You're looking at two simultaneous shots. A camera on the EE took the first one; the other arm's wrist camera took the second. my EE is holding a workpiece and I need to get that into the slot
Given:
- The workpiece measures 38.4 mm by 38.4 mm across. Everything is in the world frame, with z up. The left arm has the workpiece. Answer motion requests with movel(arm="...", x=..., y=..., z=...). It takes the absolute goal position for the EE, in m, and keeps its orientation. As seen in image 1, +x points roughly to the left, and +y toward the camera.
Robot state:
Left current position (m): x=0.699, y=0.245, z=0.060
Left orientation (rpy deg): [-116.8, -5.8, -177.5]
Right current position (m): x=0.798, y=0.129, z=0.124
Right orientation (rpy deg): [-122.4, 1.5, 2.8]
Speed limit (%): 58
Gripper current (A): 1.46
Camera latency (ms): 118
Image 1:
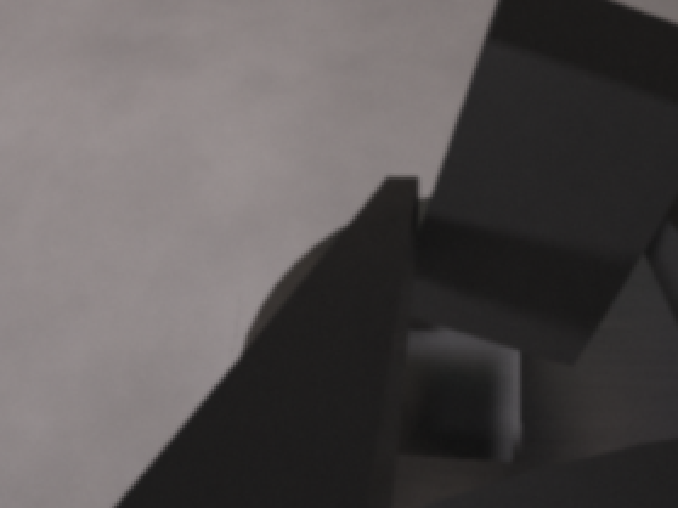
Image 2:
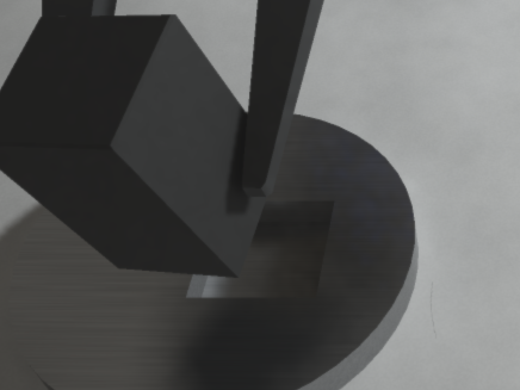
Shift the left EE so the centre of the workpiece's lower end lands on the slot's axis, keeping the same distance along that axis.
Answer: movel(arm="left", x=0.708, y=0.257, z=0.060)
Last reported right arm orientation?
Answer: [-122.4, 1.5, 2.8]
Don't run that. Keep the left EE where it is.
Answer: movel(arm="left", x=0.699, y=0.245, z=0.060)
